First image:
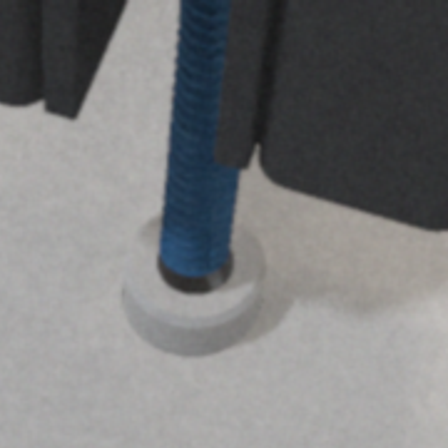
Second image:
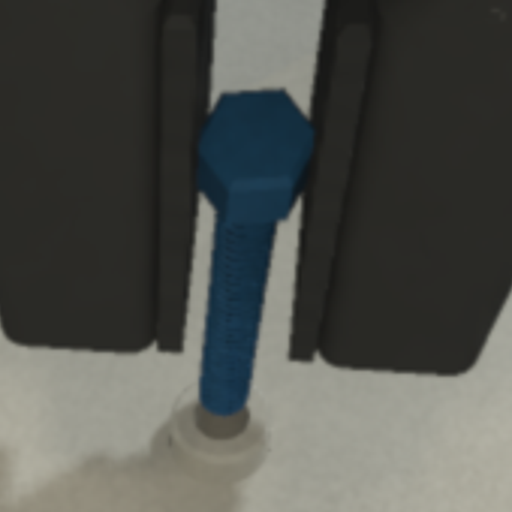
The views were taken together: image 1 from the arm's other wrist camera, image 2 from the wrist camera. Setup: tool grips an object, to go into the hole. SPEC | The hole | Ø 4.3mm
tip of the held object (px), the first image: (194, 250)
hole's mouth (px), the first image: (195, 261)
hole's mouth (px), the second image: (221, 416)
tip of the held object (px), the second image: (223, 393)
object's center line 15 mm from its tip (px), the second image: (239, 269)
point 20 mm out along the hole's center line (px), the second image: (239, 213)
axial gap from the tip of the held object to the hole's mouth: 0.18 cm
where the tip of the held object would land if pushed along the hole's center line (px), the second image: (222, 408)
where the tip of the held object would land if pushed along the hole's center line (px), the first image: (192, 271)
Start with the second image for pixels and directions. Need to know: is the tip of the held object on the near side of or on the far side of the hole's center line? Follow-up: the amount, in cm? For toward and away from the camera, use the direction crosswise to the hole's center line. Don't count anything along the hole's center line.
0.06 cm to the far side
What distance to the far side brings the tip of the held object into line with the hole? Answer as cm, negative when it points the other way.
-0.06
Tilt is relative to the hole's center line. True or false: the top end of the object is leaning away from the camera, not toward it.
False
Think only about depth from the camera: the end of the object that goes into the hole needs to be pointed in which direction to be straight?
Toward the camera
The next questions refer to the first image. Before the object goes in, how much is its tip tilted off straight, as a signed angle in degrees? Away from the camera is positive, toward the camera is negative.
-7.3°
